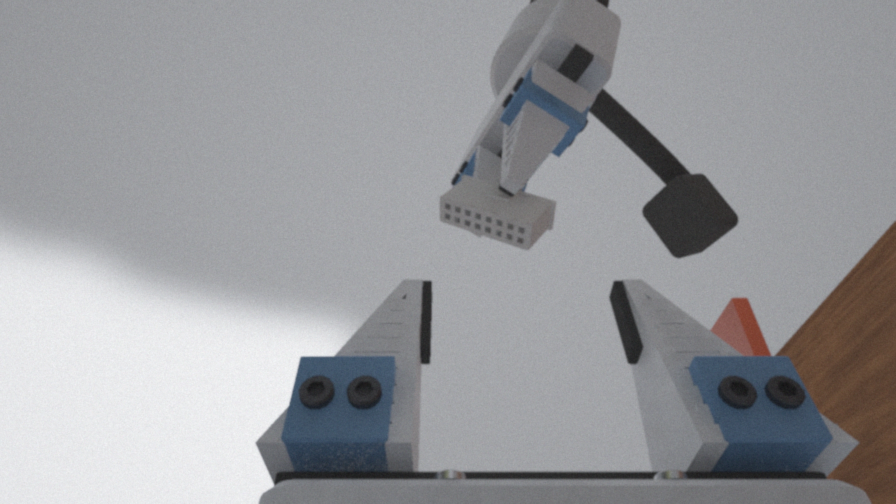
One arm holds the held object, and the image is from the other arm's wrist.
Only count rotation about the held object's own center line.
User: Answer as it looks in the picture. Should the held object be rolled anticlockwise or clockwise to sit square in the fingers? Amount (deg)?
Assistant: 29° clockwise
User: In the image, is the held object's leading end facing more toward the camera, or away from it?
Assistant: Toward
